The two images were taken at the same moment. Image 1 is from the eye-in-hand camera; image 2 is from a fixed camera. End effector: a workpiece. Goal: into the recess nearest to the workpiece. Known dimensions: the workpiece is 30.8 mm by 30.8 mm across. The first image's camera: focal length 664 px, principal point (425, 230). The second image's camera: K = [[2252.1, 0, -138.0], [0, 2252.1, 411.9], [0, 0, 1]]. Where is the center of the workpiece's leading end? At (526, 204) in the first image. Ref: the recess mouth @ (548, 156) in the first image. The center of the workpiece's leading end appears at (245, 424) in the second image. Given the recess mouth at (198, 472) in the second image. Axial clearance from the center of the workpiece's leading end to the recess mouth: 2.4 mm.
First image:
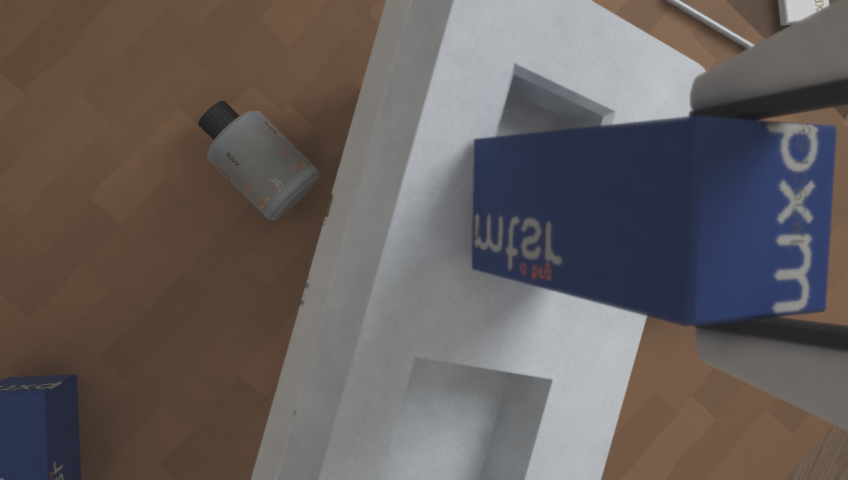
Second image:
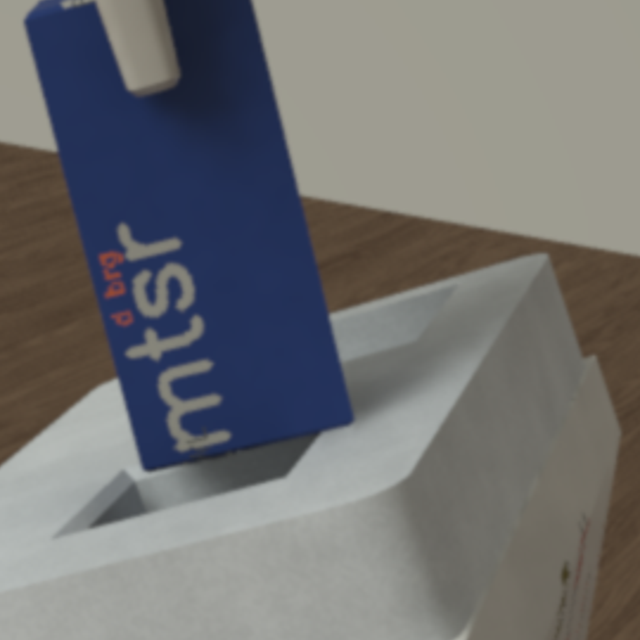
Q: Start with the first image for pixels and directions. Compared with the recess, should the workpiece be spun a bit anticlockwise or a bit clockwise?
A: clockwise
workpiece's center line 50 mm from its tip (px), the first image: (679, 215)

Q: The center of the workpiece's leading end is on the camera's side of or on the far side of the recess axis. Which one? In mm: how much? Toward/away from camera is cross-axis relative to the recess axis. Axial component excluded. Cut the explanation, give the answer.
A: camera's side, 7.1 mm
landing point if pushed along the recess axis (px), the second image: (251, 439)

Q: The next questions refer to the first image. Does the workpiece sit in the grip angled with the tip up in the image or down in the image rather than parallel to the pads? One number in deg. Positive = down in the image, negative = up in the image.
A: -4
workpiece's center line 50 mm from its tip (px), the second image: (163, 100)

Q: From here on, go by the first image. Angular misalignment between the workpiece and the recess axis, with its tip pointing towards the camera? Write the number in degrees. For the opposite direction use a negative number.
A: -5

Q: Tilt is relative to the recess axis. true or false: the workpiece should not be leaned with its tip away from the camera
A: true

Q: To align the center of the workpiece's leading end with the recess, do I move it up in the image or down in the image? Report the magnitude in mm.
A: up, 12.5 mm

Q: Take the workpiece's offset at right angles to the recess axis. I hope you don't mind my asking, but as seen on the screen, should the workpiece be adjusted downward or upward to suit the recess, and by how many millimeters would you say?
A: Upward, 12.5 mm

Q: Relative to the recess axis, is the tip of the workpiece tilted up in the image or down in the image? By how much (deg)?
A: down, 3°
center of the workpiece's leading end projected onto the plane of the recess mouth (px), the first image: (520, 203)
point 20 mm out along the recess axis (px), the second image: (152, 344)
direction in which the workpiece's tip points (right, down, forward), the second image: [0.27, 0.94, 0.20]
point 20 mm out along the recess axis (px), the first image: (605, 160)

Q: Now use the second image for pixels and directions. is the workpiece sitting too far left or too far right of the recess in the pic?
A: too far right
